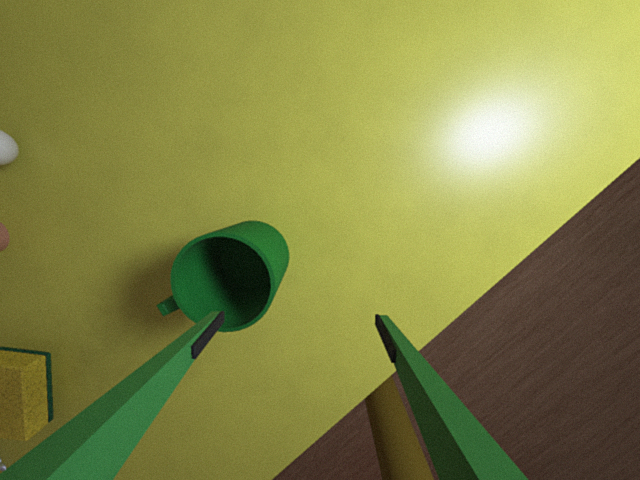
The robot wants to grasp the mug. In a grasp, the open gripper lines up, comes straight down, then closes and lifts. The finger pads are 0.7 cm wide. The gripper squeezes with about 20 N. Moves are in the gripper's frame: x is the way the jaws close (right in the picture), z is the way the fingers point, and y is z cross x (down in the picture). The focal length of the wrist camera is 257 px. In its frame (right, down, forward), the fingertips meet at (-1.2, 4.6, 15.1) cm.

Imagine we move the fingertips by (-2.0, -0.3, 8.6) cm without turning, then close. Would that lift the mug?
Yes.
